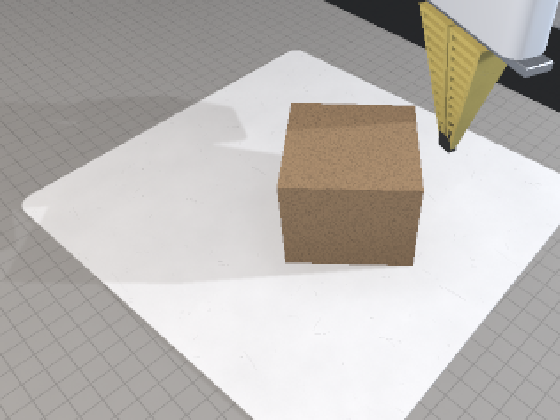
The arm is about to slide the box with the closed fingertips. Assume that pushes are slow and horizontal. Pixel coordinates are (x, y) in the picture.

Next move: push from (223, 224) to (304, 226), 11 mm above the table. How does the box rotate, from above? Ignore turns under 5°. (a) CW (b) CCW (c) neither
b
